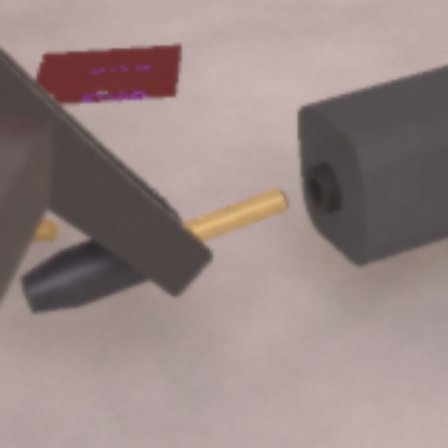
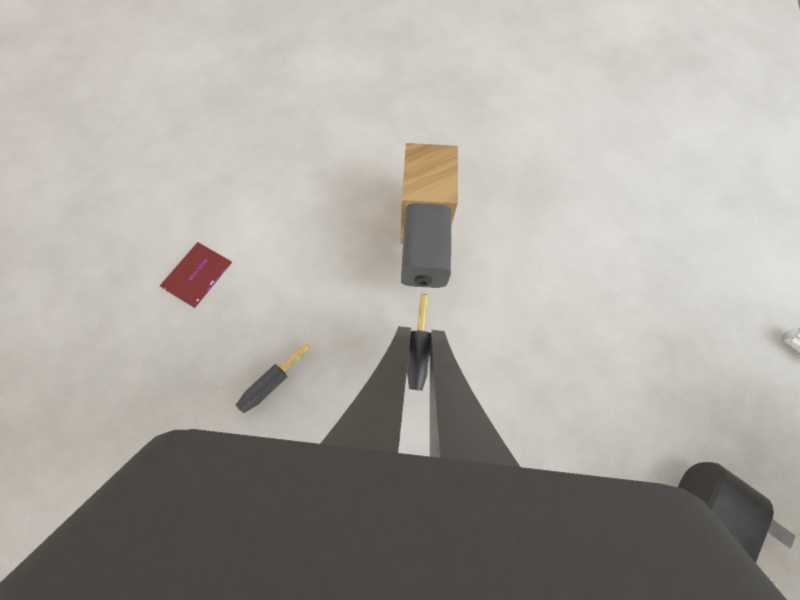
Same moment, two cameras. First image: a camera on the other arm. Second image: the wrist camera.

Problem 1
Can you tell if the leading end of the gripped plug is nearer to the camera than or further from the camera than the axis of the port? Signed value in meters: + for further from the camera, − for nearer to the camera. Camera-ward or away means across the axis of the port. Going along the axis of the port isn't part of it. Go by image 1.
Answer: -0.0012
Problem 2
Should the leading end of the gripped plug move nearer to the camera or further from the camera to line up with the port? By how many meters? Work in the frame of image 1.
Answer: Further, 0.0012 m
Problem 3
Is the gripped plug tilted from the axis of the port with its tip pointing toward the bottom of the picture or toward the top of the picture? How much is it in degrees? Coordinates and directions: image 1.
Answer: Up, 3.5°
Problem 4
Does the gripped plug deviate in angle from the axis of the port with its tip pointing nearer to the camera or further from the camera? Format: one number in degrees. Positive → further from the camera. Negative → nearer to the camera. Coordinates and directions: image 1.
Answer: -5.2
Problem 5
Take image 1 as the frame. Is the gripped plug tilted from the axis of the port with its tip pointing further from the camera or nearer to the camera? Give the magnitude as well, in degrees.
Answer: Nearer, 5.2°
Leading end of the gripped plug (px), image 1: (284, 198)
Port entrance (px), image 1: (316, 191)
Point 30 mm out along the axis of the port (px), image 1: (146, 243)
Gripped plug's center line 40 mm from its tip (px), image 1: (50, 286)
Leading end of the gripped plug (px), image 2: (424, 294)
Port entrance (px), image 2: (423, 283)
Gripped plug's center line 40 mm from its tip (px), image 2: (416, 381)
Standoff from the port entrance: 0.0062 m
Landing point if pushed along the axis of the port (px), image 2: (425, 282)
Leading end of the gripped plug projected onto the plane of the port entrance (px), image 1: (318, 188)
